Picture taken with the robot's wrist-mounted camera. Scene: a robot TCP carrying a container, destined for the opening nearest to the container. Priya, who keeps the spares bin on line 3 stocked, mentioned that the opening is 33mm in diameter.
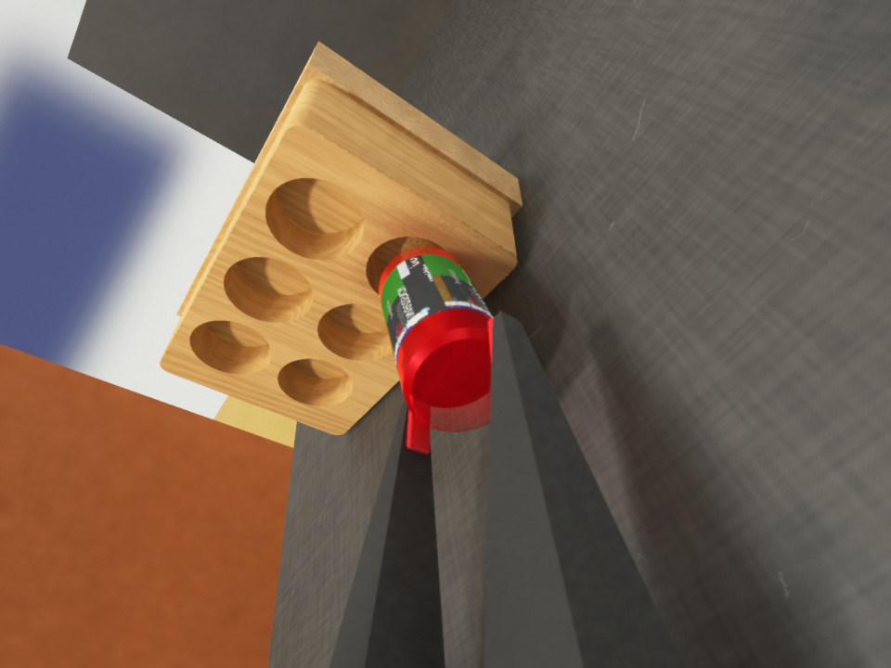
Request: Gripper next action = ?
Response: Tilt the container's back end 10° left and 19° away from the camera, pivoting on its leading end. Shift the container 4.2 mm left. Then slide it straight in.
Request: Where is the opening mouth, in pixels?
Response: [411, 273]
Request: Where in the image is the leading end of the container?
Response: [422, 287]
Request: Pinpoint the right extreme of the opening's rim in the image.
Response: [455, 276]
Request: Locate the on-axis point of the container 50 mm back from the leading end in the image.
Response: [450, 352]
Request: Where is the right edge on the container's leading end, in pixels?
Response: [458, 286]
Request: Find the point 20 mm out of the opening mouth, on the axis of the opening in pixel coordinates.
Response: [408, 311]
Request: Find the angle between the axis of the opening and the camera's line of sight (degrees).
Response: 39°
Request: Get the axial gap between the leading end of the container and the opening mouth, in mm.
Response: 6.5 mm
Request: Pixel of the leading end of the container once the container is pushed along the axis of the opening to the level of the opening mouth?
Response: [422, 275]
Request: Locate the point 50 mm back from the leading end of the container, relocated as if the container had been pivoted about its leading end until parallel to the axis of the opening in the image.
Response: [417, 397]
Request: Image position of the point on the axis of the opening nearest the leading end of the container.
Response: [410, 285]
